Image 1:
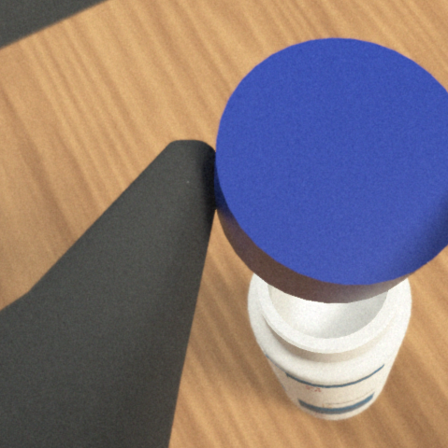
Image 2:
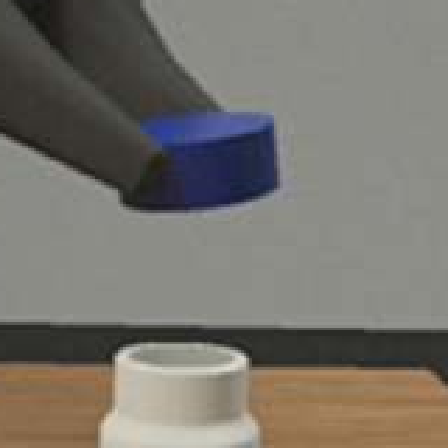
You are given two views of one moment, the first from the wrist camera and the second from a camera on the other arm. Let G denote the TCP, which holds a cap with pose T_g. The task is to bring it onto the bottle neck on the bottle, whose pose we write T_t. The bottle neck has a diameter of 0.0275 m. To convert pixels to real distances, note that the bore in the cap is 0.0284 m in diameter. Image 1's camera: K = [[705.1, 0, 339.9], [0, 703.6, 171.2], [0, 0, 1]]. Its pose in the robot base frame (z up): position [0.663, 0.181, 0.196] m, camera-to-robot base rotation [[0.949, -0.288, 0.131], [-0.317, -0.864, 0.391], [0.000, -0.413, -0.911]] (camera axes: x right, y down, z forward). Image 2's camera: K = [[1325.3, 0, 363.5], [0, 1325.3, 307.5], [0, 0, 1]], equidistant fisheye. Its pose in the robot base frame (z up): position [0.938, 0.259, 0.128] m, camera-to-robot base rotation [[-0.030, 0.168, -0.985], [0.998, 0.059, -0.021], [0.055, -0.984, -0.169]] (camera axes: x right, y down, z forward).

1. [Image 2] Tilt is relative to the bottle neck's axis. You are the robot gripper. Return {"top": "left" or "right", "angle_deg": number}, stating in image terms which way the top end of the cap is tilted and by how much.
{"top": "left", "angle_deg": 9}

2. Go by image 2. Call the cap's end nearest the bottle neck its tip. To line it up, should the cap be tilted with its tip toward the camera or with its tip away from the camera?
Tilt it 8° with its tip toward the camera.

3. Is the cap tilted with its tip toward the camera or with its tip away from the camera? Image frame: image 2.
It's tilted 8° with its tip away from the camera.

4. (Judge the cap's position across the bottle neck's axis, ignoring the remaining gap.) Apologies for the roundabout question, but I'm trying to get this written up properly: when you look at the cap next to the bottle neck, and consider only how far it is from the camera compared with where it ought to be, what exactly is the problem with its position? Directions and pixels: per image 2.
It's too close to the camera

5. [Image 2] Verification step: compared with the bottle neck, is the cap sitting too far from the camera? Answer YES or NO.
NO

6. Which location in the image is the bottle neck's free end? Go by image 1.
(328, 277)

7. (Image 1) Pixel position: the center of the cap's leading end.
(331, 188)

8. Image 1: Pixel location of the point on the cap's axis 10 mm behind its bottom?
(344, 163)

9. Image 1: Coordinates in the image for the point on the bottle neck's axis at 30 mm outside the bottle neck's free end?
(325, 220)

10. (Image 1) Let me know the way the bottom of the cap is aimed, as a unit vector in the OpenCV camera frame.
[-0.18, 0.34, 0.92]

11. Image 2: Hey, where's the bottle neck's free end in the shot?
(182, 356)

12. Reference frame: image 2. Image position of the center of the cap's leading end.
(199, 192)

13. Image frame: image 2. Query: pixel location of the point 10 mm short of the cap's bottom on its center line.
(194, 144)

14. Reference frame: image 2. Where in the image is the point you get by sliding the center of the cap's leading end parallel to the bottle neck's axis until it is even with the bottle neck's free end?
(194, 359)

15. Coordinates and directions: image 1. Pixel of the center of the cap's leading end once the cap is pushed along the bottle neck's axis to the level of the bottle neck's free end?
(333, 260)

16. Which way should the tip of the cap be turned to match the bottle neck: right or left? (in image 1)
Right

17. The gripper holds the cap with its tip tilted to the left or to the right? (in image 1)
The tip is tilted to the left.
